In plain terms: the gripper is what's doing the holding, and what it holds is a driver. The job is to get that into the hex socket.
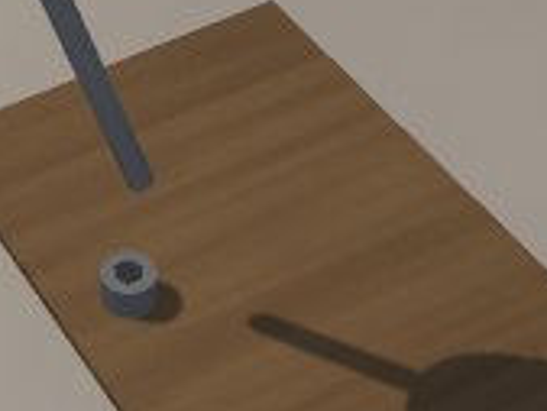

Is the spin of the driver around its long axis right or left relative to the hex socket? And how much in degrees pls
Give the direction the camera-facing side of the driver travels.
Can't tell exactly from this view: somewhere between 40° left and 3° left. I'd look again from closer, or from another side.
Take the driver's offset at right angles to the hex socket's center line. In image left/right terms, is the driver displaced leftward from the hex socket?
No
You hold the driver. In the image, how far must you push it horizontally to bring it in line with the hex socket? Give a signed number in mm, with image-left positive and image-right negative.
+1.6 mm
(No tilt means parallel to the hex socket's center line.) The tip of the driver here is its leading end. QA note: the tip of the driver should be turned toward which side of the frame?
Left
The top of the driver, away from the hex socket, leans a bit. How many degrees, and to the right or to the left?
17° to the left
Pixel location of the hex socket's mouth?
[128, 272]
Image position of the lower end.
[141, 183]
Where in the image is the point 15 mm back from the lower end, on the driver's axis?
[103, 99]
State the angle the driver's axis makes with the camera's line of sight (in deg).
43
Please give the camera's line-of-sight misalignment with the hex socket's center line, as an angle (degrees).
39
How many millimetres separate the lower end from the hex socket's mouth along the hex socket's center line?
16.9 mm
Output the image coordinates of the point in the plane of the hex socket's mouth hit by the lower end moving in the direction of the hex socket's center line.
[141, 273]
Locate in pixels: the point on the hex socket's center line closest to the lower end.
[128, 181]
